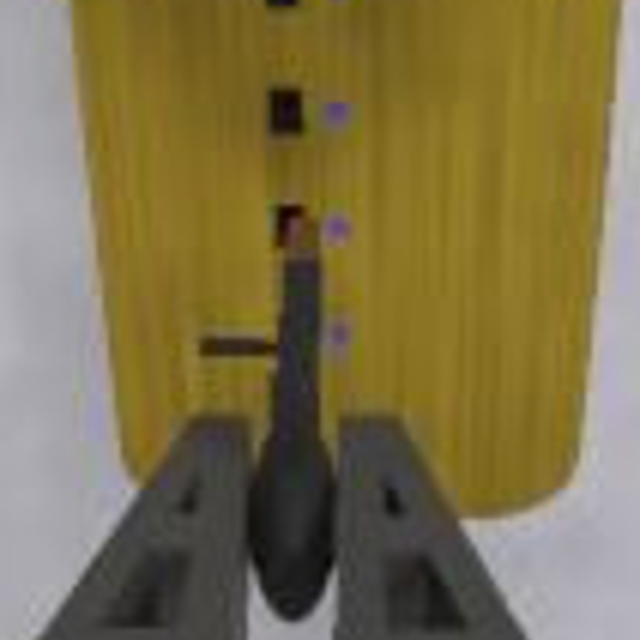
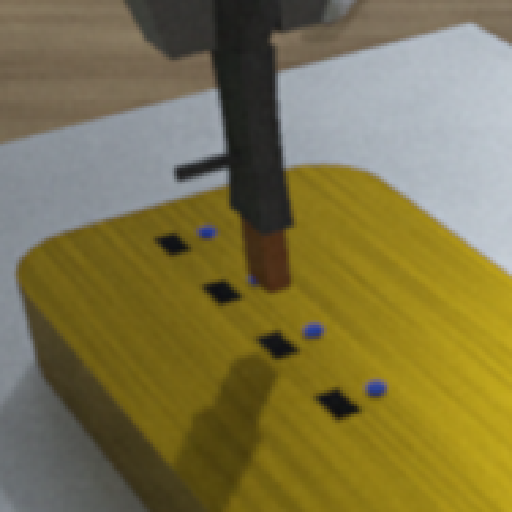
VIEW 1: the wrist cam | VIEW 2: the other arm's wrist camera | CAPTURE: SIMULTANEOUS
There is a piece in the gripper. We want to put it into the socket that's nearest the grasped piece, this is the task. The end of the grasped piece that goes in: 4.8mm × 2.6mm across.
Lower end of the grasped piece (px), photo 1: (305, 236)
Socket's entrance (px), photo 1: (290, 228)
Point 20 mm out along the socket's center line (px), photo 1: (282, 386)
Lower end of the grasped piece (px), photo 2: (269, 281)
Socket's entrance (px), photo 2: (277, 345)
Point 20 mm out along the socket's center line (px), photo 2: (254, 161)
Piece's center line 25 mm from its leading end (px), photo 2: (240, 37)
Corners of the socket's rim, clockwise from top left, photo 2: (253, 338), (278, 329), (301, 352), (275, 360)
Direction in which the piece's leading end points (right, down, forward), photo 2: [0.01, 0.76, 0.65]
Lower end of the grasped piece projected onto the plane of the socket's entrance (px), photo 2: (275, 326)
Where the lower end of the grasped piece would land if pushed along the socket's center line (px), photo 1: (306, 198)
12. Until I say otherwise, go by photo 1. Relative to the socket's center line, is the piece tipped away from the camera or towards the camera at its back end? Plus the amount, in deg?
0°
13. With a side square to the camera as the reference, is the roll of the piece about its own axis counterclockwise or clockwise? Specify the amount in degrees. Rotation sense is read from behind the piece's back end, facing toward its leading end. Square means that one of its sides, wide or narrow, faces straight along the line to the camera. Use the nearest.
Unclear from this view: somewhere between 8° clockwise and 25° counterclockwise. A closer look or another angle would help.
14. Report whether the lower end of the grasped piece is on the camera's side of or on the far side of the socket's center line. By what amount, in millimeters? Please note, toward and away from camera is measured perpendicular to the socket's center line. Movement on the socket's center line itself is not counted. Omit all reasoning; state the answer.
Camera's side, 3 mm
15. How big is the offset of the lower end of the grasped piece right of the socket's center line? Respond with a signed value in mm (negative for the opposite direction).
1
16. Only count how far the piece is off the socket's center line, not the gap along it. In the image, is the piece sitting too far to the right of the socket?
Yes
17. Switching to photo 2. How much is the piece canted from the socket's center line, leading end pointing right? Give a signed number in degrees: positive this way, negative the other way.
0
